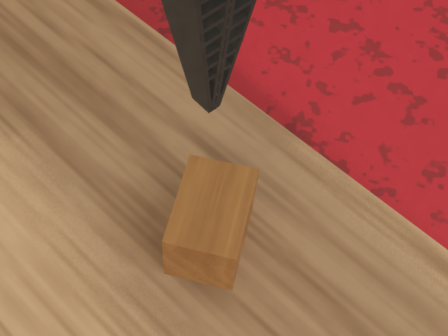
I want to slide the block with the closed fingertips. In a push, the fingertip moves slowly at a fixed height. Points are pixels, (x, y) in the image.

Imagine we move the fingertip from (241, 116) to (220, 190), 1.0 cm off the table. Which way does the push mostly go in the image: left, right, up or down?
down

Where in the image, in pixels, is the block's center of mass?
(210, 222)

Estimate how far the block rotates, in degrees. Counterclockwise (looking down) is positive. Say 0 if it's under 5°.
0
